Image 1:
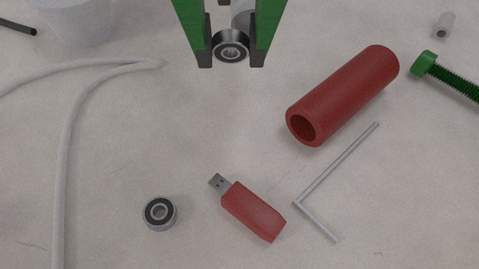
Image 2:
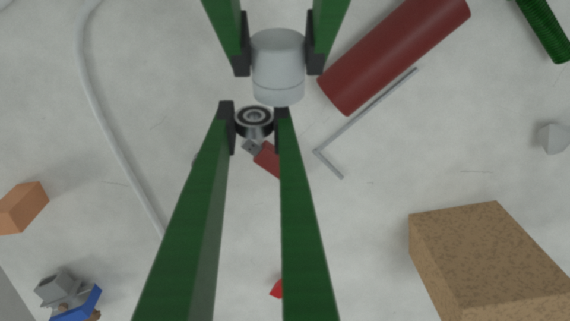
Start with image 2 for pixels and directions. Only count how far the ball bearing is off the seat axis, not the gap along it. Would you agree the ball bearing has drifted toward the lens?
Yes
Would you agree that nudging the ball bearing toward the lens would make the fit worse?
Yes
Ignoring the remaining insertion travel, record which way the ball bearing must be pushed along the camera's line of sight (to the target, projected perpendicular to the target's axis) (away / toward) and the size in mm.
Away, 1.1 mm
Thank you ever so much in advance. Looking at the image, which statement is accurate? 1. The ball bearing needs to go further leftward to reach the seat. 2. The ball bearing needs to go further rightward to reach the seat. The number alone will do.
2
